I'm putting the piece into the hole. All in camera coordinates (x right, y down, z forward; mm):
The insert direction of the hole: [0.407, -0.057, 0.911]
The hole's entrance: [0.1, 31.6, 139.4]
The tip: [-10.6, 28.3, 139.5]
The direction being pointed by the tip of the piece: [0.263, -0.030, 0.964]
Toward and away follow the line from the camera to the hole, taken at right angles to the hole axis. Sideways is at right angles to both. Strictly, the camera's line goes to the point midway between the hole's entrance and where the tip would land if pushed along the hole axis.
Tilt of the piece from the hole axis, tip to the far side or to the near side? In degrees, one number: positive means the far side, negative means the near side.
8.3

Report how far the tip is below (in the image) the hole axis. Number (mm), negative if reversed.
-8

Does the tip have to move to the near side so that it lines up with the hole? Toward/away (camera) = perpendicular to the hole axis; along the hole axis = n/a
yes
